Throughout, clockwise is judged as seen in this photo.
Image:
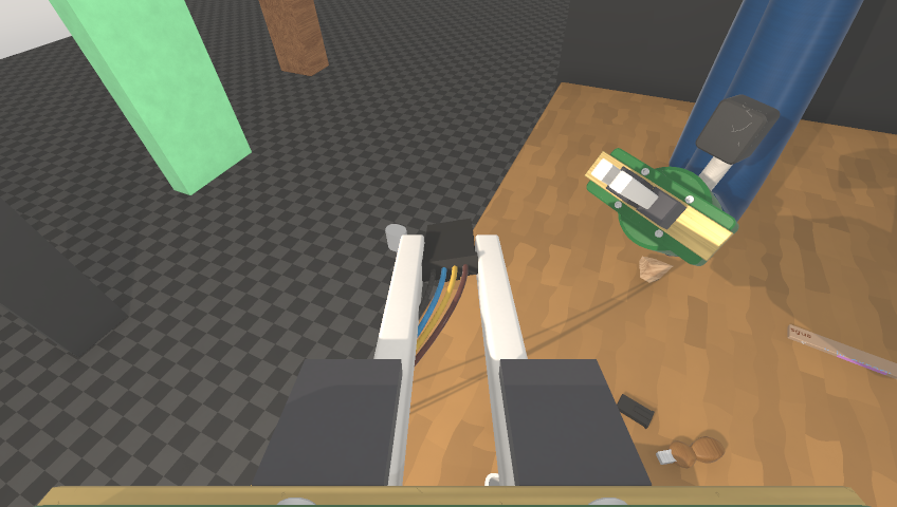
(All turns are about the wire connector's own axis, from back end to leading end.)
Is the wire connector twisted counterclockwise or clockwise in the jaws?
Counterclockwise
